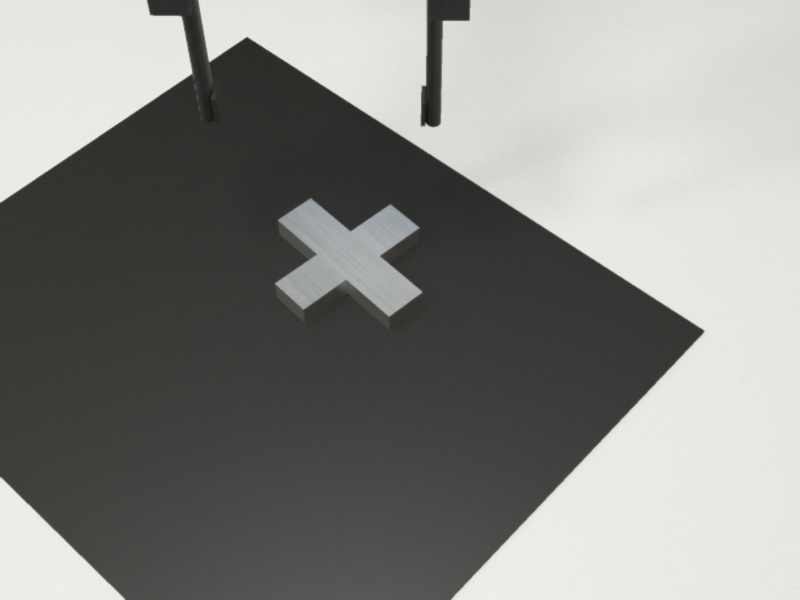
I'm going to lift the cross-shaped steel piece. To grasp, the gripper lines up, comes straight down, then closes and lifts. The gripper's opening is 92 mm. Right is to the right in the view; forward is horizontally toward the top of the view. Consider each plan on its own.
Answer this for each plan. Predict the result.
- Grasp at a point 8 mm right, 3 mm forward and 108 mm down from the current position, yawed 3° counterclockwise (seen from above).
It's held firmly, and lifts cleanly.
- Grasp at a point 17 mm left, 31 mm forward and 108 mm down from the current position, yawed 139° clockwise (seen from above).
It's held firmly, and lifts cleanly.
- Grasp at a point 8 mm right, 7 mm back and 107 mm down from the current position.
It's held firmly, and lifts cleanly.
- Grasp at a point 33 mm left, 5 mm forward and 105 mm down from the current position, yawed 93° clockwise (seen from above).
It slips out as the fingers close.
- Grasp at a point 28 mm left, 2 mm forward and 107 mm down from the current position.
A finger hits the cross-shaped steel piece on the way in.
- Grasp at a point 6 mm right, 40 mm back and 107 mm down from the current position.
A finger catches its edge, and pushes it aside.
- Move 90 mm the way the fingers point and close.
The fingers miss it, and close on air.
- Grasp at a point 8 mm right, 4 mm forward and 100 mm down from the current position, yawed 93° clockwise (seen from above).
The fingers miss it, and close on air.
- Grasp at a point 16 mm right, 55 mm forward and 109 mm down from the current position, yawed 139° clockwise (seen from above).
A finger hits the cross-shaped steel piece on the way in.
